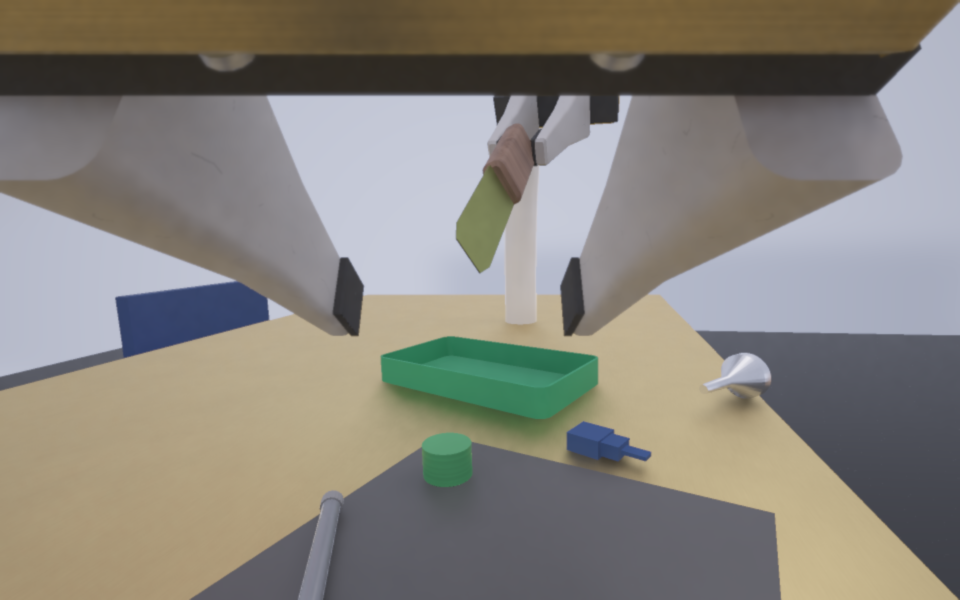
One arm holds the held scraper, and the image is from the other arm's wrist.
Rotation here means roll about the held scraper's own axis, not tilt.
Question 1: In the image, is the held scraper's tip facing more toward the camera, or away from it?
Toward

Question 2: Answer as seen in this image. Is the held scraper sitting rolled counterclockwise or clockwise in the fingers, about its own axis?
Counterclockwise

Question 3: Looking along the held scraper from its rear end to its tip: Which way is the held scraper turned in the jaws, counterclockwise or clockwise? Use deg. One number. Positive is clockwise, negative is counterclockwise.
+22.6
